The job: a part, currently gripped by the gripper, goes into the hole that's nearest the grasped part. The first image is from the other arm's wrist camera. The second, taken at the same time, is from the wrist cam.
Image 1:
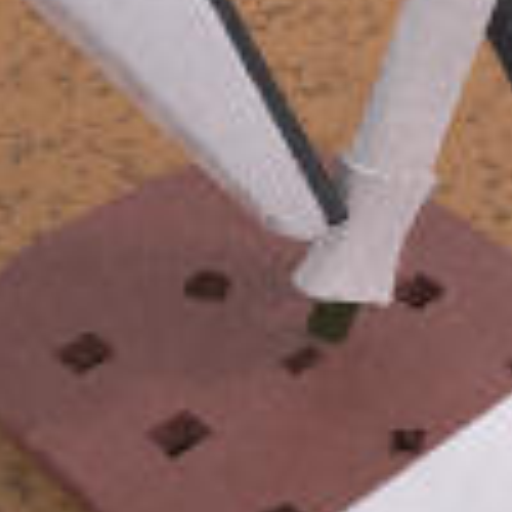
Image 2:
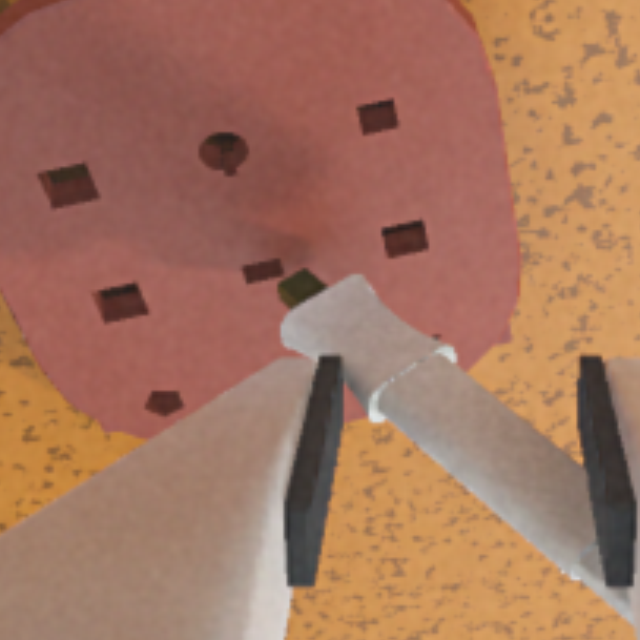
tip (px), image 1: (324, 336)
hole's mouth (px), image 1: (302, 360)
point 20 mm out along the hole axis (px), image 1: (273, 198)
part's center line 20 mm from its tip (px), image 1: (393, 153)
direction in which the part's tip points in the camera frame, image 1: [-0.39, 0.85, 0.34]
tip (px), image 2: (291, 283)
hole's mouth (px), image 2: (263, 271)
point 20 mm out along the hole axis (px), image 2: (284, 422)
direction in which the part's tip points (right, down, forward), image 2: [-0.66, -0.54, 0.52]
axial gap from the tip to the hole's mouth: 1.9 mm
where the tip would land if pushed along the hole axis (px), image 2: (289, 269)
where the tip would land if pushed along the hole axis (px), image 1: (327, 350)
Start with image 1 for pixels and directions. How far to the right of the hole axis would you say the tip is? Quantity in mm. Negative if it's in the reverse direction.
+2.5
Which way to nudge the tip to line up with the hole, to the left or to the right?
left
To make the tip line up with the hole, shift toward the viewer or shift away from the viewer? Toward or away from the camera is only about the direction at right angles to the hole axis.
toward
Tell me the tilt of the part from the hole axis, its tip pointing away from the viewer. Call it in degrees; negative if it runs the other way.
-16
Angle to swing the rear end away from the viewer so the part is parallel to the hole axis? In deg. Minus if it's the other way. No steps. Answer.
-16
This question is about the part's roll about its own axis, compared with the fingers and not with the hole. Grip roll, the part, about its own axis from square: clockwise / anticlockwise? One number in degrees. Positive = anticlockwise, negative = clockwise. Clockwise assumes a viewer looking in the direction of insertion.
+1
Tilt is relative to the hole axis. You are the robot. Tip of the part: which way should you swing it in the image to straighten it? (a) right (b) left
a
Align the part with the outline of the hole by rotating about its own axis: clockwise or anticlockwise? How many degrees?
8 deg anticlockwise
